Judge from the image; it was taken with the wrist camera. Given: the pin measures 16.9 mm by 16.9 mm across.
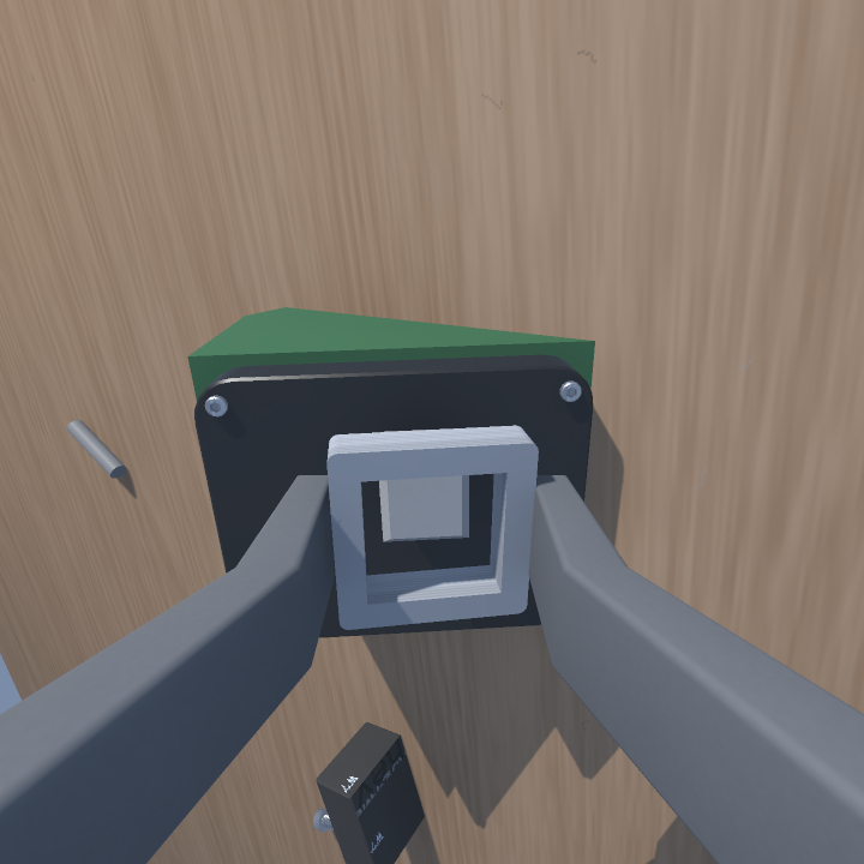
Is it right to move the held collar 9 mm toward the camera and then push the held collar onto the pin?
Not yet. That move goes the wrong way. Swing the held collar's tail end 5° left, pivoting on its leading end. Shift the held collar 9 mm away from the camera. Then guide it straight on.
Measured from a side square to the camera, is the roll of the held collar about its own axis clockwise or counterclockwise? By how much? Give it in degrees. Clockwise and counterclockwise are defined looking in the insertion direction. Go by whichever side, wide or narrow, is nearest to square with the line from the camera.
Clockwise, 12°
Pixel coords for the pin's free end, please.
(425, 506)
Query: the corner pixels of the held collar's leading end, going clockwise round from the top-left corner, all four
(328, 434), (524, 424), (513, 584), (340, 599)
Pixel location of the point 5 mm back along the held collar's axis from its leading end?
(433, 533)
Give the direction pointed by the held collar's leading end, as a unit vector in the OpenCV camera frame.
[-0.13, -0.36, 0.92]
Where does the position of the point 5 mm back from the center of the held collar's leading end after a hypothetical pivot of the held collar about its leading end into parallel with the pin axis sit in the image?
(430, 534)
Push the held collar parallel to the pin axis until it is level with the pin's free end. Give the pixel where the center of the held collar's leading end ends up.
(423, 461)
